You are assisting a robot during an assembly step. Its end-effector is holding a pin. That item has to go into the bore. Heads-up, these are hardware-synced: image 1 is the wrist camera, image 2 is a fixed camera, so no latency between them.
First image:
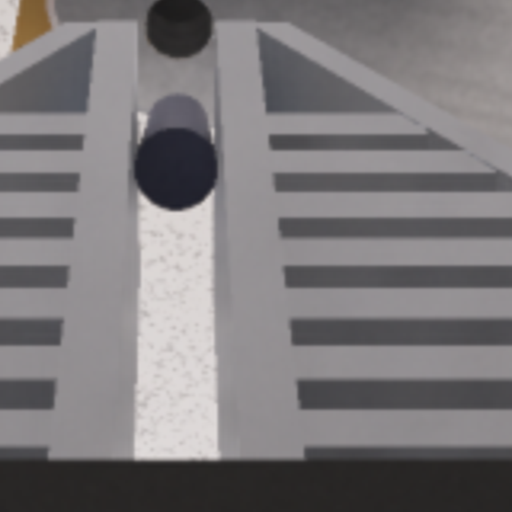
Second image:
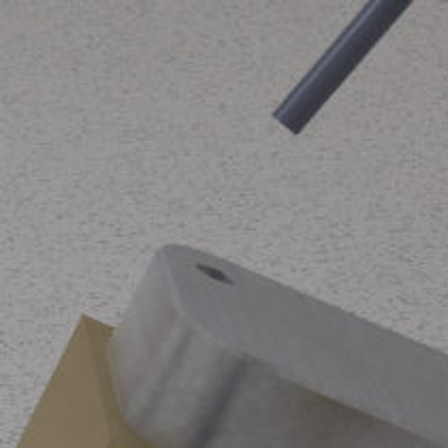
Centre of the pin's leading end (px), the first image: (177, 124)
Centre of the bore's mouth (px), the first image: (179, 25)
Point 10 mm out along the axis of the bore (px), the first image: (179, 63)
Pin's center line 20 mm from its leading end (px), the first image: (176, 150)
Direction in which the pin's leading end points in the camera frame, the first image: [0.00, -0.11, 0.99]
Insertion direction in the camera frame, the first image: [0.00, -0.36, 0.93]
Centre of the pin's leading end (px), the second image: (284, 125)
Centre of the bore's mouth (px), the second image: (216, 274)
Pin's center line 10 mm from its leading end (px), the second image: (339, 60)
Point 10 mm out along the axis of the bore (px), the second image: (253, 203)
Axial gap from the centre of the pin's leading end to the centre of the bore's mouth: 20.3 mm
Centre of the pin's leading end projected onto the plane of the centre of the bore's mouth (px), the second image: (208, 271)
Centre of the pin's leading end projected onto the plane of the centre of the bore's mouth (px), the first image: (177, 39)
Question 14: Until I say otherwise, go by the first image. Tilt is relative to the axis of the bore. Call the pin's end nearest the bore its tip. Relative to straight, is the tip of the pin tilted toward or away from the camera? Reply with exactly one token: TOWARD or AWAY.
AWAY
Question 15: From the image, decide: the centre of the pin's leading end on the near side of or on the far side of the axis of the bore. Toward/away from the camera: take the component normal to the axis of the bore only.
Far side
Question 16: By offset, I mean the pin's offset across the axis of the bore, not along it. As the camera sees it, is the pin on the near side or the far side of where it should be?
the far side
